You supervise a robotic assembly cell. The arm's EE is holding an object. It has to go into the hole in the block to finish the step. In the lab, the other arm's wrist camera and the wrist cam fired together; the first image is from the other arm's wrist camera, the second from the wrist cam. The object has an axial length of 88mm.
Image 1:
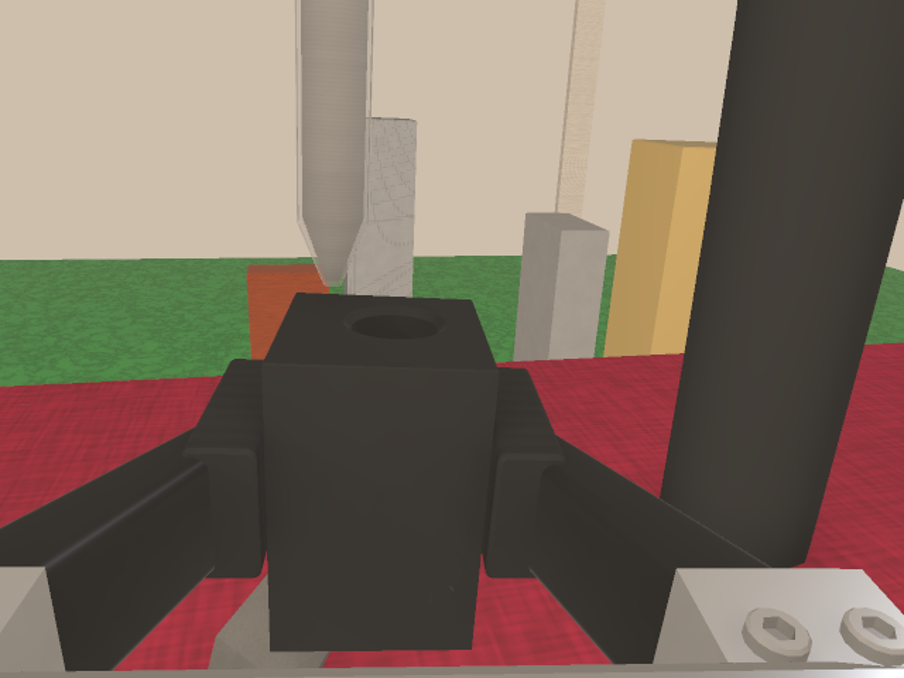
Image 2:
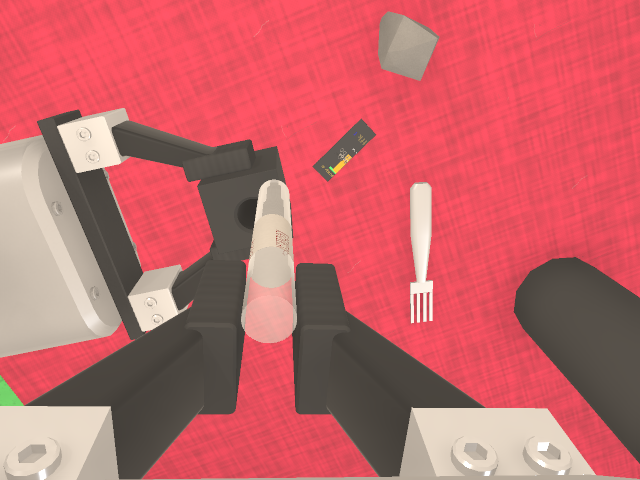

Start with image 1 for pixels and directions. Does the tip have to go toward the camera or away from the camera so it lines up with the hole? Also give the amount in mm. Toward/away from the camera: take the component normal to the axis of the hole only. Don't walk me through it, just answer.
toward, 10 mm

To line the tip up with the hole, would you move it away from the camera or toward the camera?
toward
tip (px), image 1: (332, 284)
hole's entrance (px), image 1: (395, 321)
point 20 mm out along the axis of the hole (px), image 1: (401, 171)
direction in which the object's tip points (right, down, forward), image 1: [-0.07, 0.94, 0.34]
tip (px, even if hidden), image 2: (274, 186)
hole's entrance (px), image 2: (253, 215)
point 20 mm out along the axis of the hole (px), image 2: (250, 235)
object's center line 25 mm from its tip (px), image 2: (273, 209)
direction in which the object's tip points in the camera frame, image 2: [-0.08, -0.38, 0.92]
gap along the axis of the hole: 2 mm
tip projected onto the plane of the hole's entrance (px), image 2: (274, 185)
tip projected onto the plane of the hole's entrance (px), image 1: (332, 297)

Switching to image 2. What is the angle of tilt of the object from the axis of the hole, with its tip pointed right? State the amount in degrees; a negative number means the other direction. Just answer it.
0

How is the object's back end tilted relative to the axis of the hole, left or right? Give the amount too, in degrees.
0°
